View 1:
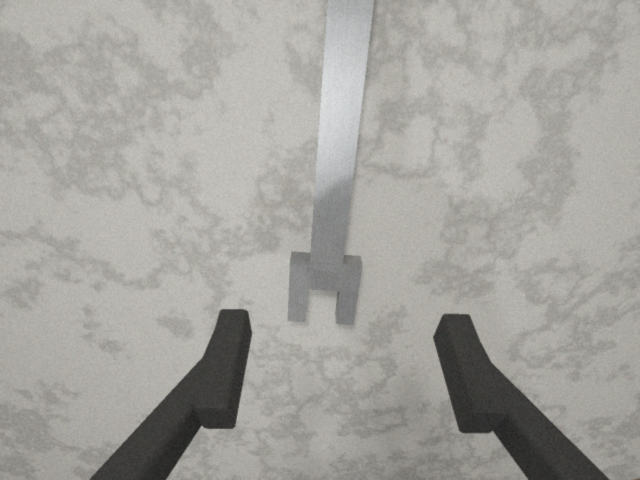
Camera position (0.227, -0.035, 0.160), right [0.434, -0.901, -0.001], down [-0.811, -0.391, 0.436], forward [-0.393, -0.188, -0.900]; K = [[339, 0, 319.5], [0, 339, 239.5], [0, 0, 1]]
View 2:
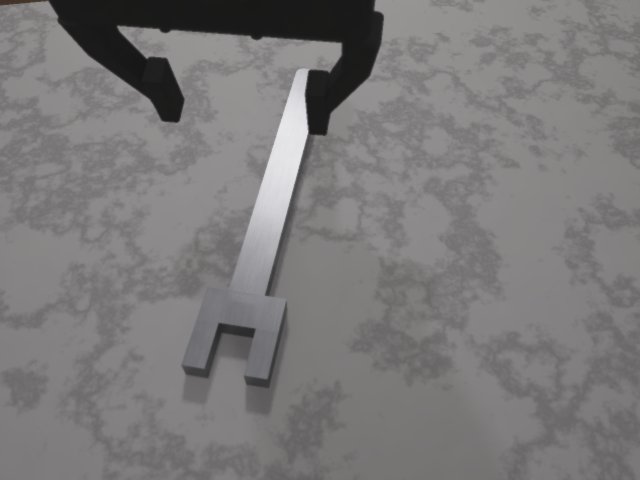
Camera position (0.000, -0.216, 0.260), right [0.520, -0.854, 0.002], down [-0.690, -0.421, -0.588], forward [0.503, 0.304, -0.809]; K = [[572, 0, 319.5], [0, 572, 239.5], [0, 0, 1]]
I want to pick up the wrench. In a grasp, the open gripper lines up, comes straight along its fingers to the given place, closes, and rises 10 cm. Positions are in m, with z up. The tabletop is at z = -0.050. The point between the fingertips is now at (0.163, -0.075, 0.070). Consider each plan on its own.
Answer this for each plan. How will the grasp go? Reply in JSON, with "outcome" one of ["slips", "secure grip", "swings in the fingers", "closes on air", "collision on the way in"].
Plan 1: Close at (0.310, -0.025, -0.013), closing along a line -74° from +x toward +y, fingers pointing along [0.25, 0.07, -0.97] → {"outcome": "closes on air"}
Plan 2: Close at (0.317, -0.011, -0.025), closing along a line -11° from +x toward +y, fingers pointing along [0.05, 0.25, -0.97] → {"outcome": "closes on air"}
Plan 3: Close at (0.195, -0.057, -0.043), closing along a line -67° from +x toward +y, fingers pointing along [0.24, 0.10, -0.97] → {"outcome": "secure grip"}
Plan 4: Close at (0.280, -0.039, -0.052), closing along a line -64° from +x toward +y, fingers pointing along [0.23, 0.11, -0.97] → {"outcome": "collision on the way in"}
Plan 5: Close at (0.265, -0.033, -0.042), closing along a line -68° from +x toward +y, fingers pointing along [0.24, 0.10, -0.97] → {"outcome": "swings in the fingers"}
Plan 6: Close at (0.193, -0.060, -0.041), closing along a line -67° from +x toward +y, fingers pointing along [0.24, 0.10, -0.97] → {"outcome": "secure grip"}
